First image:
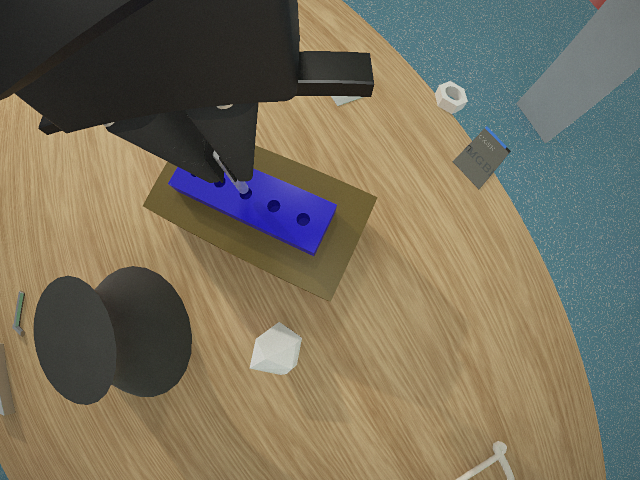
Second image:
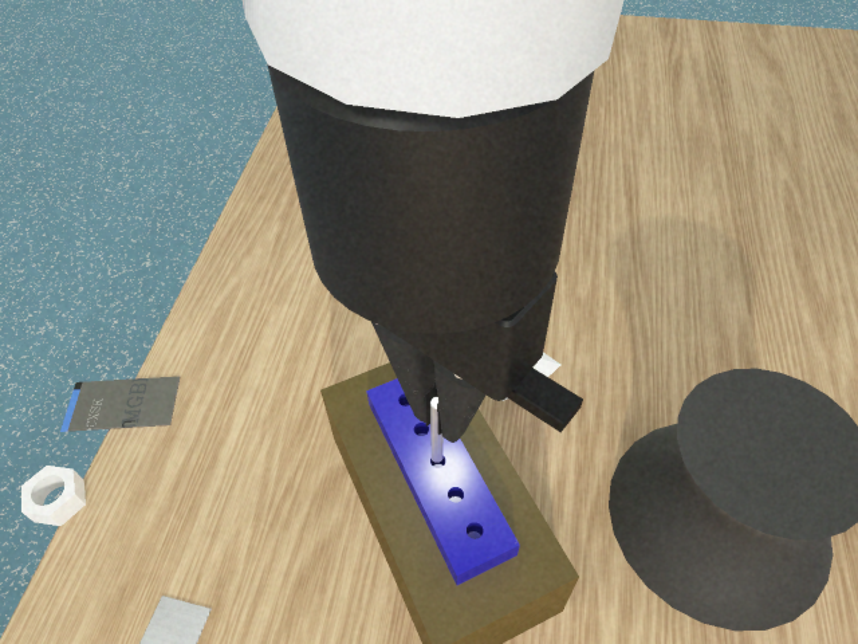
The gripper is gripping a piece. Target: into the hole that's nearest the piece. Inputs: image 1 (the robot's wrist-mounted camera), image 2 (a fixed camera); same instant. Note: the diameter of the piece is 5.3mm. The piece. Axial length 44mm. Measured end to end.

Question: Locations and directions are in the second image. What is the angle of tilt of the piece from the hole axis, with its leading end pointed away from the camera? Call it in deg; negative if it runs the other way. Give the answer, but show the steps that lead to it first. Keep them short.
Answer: If it were straight, the piece would be seen about 27° from end-on
It's seen about 28° from end-on
Its top leans 28 - 27 = 1° away from the camera, so its leading end points toward the camera
Answer: -1

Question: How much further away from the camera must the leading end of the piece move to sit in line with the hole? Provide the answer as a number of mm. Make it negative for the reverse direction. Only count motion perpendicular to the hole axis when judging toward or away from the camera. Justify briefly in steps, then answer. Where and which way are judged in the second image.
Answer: The second image: leading end at [436, 457], hole at [438, 460]
The first image: leading end at [243, 189], hole at [245, 193]
Let g be the gap along the axis, d the offset away from the second image's camera, and s the offset to the right in the second image
s ≈ -0.4 mm
In the second image it looks 1.5 mm out along the axis: 0.44 g + 0.9 d = 1.5
In the first image it looks 2.4 mm out along the axis: 0.41 g - 0.91 d - 0.09 s = 2.4
Solving: g = 4.5 mm, d = -0.6 mm
Answer: 0.6
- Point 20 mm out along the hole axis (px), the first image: [236, 179]
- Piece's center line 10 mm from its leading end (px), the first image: [239, 182]
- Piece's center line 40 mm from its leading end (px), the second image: [437, 408]
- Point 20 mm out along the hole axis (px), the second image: [437, 439]
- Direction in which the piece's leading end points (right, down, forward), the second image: [0.01, 0.63, 0.78]
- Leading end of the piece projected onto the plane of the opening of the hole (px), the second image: [437, 462]
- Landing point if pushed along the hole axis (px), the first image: [245, 192]
